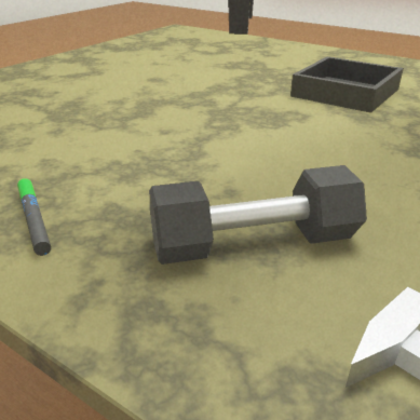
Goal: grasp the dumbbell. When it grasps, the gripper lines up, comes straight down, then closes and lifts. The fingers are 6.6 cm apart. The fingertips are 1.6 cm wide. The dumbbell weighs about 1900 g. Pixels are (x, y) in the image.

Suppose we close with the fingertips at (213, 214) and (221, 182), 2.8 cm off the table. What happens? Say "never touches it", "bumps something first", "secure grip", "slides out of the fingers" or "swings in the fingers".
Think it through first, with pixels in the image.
Way in: a finger hits the dumbbell at (203, 188).
Answer: bumps something first
